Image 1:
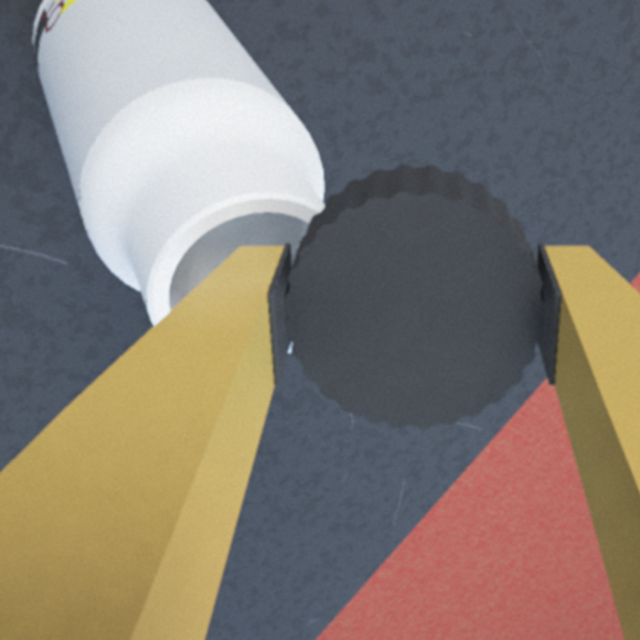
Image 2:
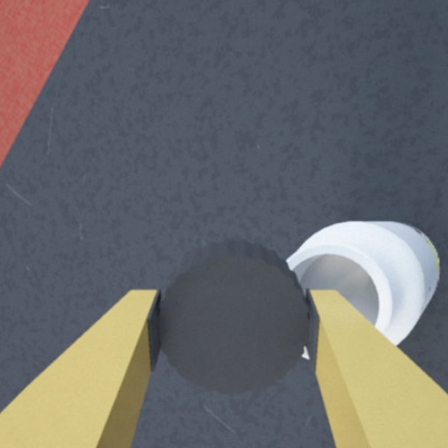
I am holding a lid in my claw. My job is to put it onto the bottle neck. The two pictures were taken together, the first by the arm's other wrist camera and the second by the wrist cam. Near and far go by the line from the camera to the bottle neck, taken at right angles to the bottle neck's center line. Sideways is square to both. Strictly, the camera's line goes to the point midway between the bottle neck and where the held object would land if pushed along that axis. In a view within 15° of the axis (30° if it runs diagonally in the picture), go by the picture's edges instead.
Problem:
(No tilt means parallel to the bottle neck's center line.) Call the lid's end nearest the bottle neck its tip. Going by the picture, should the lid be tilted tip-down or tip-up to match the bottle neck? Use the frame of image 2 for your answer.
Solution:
tip-down
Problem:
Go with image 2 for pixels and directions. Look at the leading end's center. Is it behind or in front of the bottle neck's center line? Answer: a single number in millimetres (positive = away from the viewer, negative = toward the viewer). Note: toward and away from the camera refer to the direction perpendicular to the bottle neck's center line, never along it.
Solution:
22
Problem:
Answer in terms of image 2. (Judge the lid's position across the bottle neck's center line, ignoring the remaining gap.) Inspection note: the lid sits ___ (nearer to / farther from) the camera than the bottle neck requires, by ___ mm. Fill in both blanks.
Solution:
Farther from, 22 mm
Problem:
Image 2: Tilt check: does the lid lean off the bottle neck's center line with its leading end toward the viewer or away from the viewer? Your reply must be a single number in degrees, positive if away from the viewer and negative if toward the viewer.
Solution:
16
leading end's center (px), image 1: [414, 280]
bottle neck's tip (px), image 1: [254, 287]
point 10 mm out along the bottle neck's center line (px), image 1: [273, 323]
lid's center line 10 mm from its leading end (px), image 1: [414, 307]
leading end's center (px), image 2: [233, 307]
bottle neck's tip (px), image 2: [327, 304]
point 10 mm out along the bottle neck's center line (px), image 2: [317, 310]
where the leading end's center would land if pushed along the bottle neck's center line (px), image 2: [247, 302]
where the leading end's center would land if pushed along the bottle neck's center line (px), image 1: [389, 248]
